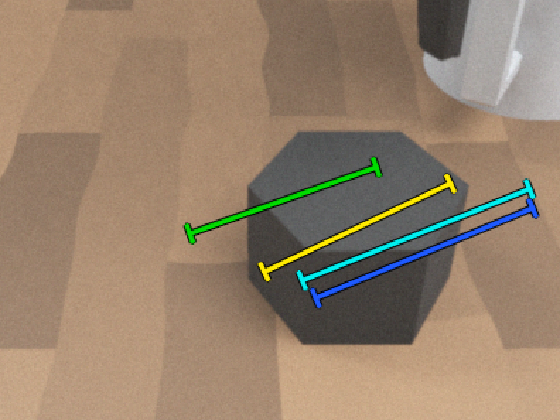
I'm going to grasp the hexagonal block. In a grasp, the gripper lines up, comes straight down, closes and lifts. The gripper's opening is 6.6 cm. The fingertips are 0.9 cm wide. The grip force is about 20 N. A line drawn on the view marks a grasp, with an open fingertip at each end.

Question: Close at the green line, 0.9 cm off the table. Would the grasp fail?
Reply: Yes
